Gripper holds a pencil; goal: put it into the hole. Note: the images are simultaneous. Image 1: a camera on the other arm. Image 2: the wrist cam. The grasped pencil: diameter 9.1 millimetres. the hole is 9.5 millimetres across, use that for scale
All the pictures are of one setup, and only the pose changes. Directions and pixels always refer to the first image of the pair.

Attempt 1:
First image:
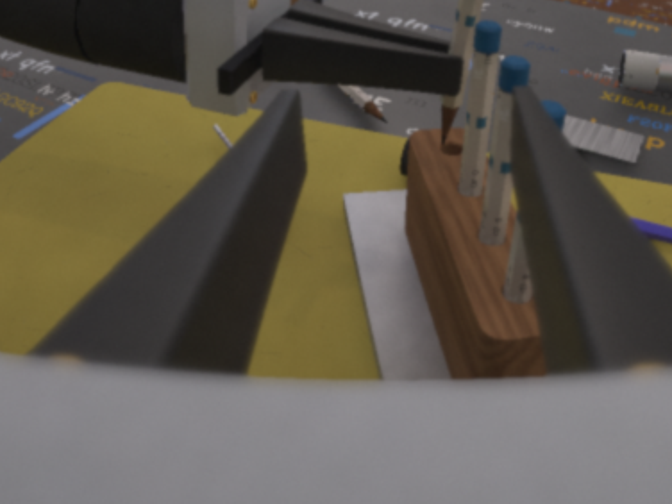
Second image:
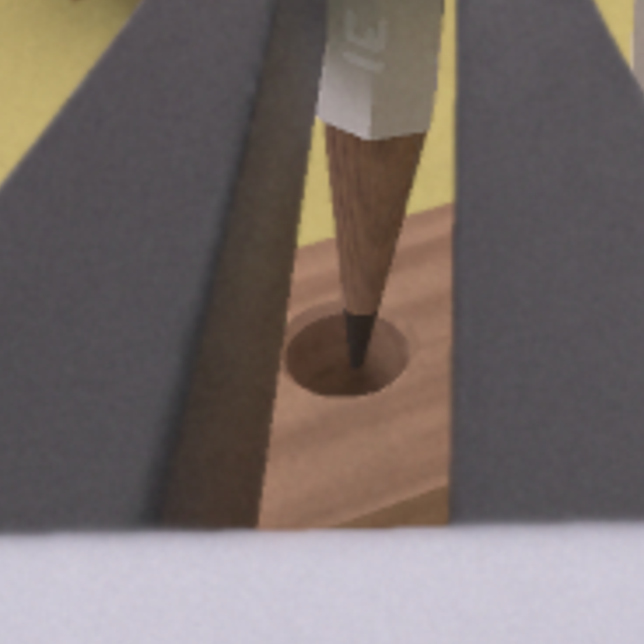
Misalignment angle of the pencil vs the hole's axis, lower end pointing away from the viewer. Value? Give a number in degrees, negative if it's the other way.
5.8
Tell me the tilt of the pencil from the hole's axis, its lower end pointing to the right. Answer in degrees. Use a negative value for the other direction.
-4.9
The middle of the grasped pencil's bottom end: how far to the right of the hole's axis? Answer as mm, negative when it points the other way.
-4.0
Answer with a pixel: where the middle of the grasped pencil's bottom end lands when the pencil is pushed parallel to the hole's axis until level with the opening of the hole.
(442, 147)
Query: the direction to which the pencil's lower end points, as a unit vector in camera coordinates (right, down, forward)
[-0.16, 0.82, 0.55]

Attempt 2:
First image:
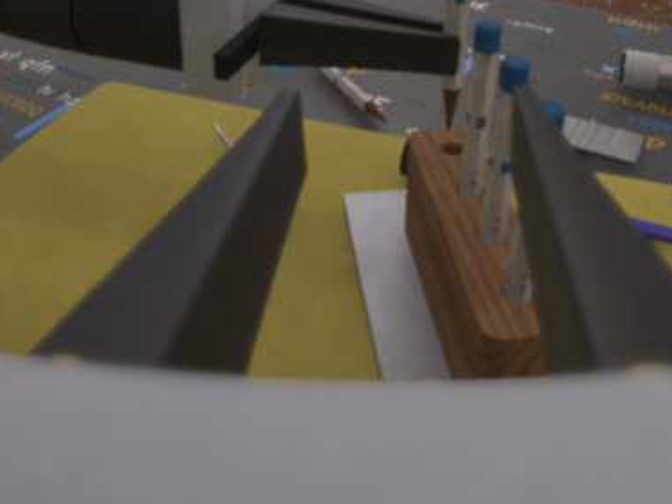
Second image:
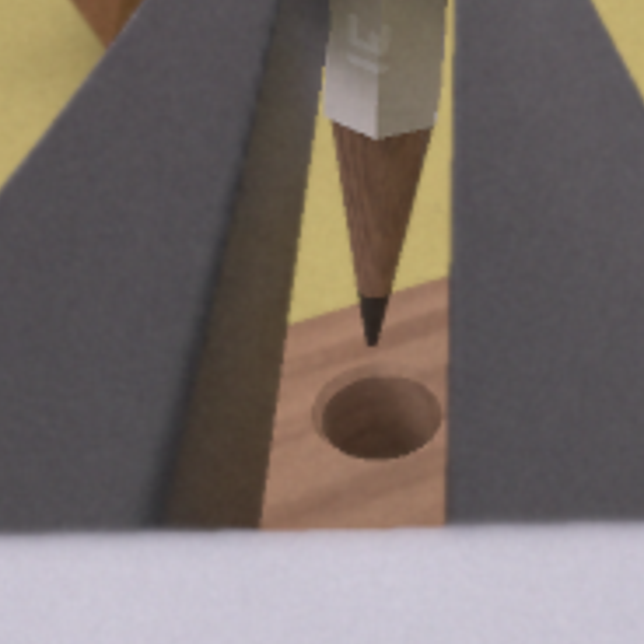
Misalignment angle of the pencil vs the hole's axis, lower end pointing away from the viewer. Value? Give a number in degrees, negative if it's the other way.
4.3
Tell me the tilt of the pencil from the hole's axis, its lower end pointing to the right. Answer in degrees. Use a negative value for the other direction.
0.8
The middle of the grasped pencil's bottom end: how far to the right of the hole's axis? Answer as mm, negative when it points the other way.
-2.1
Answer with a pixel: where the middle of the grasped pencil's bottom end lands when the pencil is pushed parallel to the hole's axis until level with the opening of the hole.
(446, 147)
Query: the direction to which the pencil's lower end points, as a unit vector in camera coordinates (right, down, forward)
[-0.06, 0.84, 0.53]

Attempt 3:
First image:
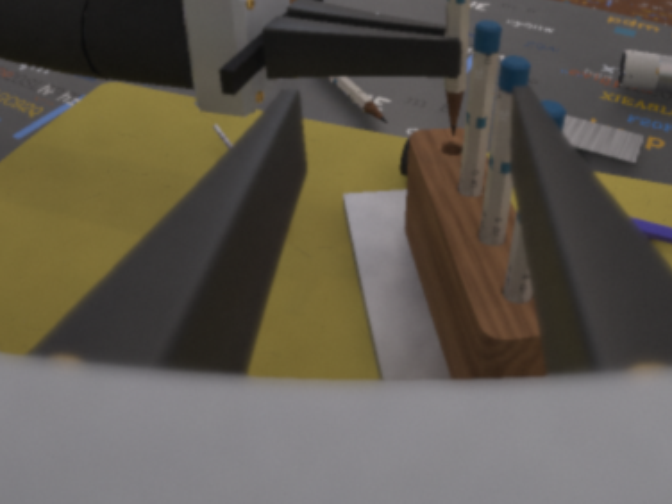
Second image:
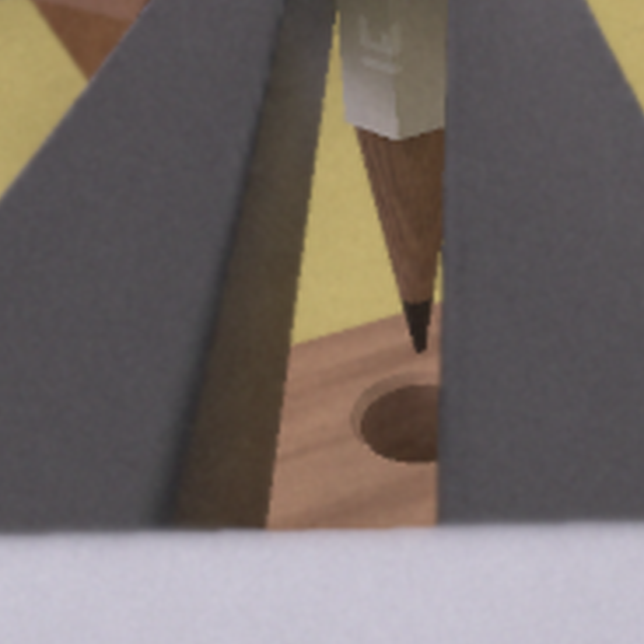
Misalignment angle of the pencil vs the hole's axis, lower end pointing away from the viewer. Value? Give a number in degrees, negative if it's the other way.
-2.0
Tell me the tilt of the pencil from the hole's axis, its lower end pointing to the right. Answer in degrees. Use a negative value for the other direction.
3.0
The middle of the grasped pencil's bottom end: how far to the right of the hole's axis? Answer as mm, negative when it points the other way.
0.0
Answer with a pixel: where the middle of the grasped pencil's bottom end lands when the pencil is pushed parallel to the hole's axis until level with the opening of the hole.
(451, 148)
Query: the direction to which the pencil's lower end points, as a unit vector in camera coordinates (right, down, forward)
[-0.03, 0.90, 0.44]
